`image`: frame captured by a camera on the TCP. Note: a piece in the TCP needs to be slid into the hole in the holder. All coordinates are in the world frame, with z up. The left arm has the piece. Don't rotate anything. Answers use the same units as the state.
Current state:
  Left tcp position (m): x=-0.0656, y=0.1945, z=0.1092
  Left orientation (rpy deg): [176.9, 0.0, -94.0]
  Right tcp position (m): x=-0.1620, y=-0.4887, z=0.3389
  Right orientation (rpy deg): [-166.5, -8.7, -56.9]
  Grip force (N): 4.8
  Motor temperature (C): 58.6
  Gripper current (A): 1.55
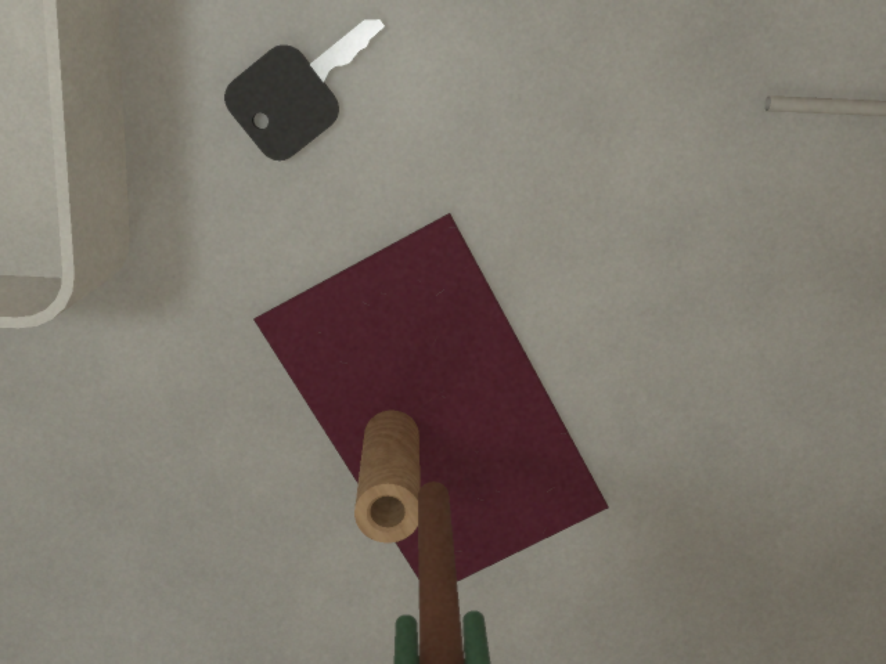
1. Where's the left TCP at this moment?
x=-0.0656, y=0.1945, z=0.1092
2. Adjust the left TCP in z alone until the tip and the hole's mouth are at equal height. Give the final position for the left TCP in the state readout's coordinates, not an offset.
x=-0.0656, y=0.1945, z=0.1072
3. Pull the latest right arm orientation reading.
[-166.5, -8.7, -56.9]
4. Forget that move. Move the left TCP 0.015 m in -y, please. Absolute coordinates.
x=-0.0656, y=0.1795, z=0.1092
